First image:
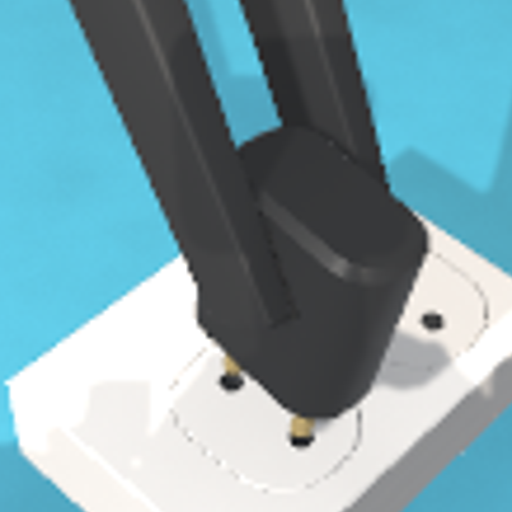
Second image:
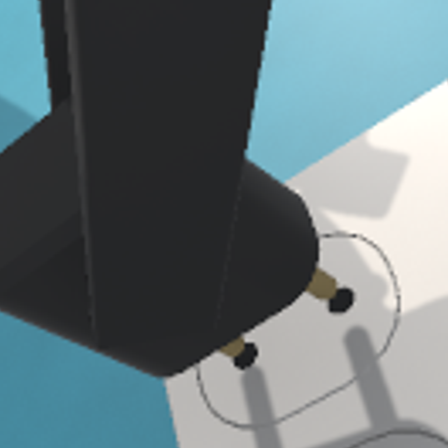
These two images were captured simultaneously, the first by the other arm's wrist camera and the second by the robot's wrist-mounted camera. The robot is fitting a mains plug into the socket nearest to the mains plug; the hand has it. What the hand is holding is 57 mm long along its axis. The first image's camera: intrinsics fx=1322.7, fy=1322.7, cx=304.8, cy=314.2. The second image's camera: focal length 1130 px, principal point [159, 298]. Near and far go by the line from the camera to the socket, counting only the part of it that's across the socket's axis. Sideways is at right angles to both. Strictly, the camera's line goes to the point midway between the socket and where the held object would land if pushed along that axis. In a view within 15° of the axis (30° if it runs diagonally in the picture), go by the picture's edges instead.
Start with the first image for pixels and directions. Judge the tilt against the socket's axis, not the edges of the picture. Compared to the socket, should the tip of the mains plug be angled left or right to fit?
Right.
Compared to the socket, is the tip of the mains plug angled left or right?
Left.
